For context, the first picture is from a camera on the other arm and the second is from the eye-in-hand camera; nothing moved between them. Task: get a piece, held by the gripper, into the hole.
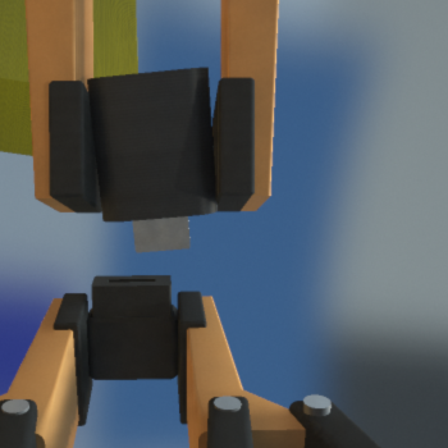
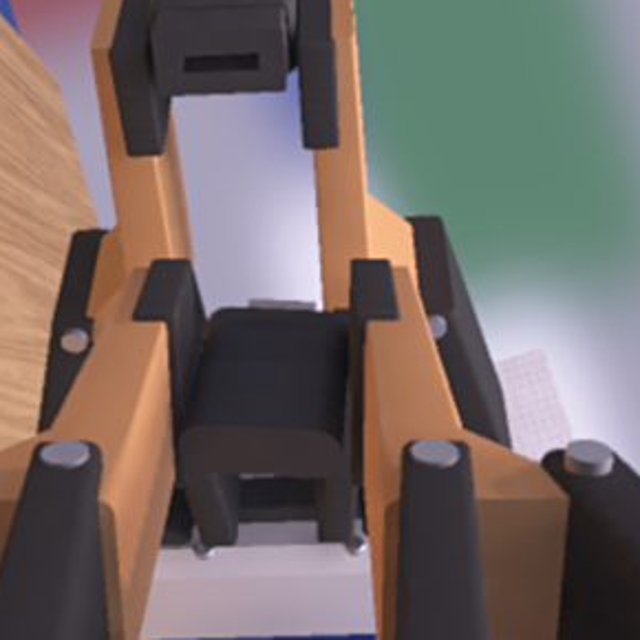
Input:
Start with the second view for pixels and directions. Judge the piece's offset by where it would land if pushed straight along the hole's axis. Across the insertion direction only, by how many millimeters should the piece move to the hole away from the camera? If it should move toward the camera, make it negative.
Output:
-32.5 mm
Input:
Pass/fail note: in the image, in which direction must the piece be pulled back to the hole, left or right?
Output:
Left
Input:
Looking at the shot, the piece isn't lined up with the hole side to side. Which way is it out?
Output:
Right
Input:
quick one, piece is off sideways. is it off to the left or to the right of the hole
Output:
to the right
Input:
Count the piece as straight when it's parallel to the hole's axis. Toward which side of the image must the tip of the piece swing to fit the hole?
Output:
Left
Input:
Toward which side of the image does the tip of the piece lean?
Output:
Right
